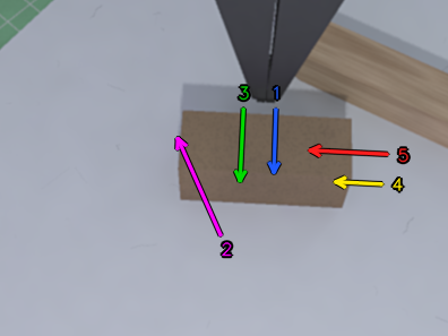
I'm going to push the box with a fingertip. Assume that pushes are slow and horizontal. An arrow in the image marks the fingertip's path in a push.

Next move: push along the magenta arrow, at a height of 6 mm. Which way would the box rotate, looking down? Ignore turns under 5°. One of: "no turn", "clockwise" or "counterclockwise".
clockwise
